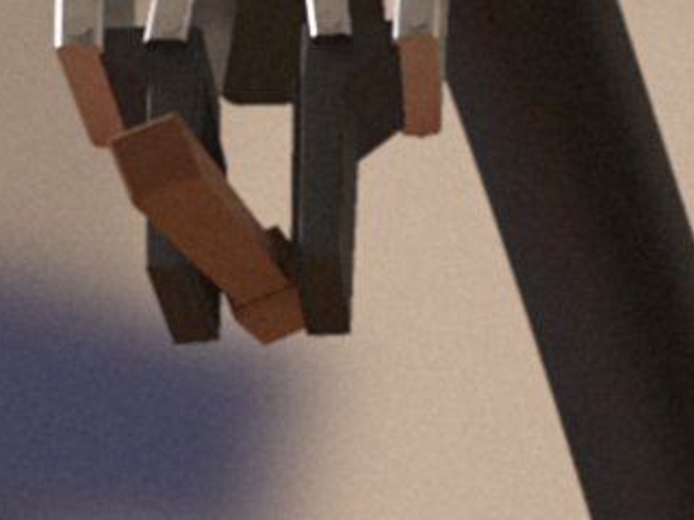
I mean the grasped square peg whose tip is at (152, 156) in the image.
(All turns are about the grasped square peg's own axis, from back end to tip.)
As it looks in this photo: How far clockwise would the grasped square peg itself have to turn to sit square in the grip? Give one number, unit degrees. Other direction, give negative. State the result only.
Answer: 20
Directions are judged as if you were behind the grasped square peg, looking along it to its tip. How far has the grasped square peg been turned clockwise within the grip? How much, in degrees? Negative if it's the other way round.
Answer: 20
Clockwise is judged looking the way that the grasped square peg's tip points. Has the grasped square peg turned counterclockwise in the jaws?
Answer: no
